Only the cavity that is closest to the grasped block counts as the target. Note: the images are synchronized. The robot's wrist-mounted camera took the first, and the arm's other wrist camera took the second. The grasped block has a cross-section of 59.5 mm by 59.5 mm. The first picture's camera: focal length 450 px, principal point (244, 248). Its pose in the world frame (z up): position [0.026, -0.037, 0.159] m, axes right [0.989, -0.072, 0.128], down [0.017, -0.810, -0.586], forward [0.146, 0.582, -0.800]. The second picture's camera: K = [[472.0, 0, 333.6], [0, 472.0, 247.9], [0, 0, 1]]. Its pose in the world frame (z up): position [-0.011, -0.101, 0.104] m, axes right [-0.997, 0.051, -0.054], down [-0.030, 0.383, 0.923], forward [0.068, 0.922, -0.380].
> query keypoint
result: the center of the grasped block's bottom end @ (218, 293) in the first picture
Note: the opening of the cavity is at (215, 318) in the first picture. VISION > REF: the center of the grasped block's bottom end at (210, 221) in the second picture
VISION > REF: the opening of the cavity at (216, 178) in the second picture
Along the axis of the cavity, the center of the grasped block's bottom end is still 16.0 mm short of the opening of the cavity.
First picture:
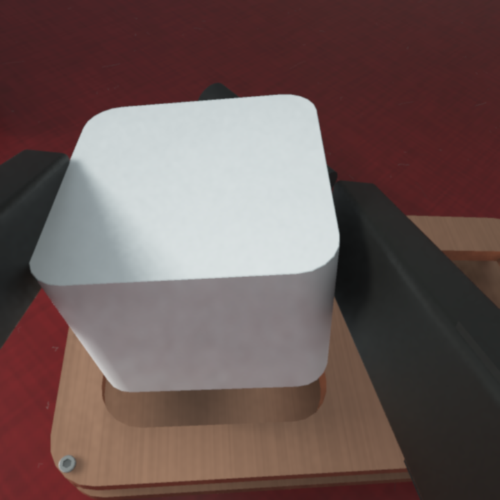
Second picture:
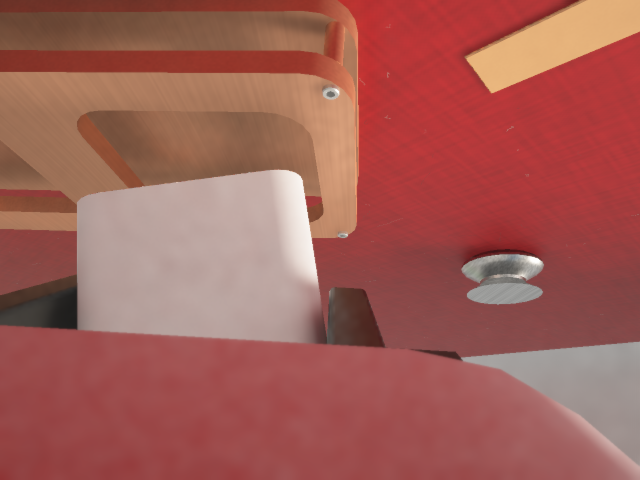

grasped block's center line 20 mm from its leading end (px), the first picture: (208, 249)
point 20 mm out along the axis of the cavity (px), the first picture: (220, 286)
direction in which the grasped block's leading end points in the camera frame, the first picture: [0.09, 0.66, 0.75]
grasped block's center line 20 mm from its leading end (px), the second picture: (215, 283)
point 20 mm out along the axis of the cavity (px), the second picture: (207, 233)
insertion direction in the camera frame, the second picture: [0.05, -0.92, 0.38]
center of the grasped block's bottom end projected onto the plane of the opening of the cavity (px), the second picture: (217, 177)
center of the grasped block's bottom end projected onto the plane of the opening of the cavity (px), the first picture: (214, 318)
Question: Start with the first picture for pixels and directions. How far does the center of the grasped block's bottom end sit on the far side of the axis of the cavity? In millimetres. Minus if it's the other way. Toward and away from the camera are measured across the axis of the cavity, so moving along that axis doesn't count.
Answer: 0
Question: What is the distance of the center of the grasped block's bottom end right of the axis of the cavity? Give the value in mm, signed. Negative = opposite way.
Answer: 0
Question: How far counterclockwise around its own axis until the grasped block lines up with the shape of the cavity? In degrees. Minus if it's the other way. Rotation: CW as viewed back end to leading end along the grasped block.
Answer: +5
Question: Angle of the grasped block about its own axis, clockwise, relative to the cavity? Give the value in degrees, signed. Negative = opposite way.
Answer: +5
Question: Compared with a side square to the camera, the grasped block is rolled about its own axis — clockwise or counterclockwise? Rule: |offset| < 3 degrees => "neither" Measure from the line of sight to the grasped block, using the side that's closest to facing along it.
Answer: clockwise
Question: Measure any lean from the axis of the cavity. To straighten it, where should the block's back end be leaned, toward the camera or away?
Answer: It should be leaned toward the camera.
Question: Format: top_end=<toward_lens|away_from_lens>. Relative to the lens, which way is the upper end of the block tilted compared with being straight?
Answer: top_end=away_from_lens
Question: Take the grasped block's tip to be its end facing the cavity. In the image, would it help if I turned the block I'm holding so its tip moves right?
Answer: No
